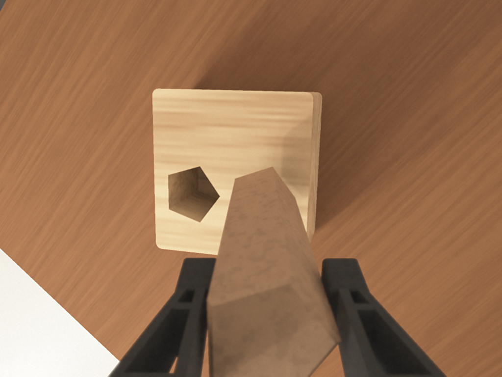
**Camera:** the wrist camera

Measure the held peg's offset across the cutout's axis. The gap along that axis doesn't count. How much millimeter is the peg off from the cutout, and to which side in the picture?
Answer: 43 mm to the right
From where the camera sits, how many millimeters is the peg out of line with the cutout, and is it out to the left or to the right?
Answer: 43 mm, to the right
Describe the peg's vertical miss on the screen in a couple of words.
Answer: Too far up
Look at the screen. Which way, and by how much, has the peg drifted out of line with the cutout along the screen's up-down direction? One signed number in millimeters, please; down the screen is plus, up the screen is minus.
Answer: -3 mm
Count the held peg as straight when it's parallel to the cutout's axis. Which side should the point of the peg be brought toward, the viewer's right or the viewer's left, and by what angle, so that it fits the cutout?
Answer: The viewer's right, 12.7°
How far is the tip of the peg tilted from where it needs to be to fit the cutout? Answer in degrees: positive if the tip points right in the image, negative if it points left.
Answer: -12.7°
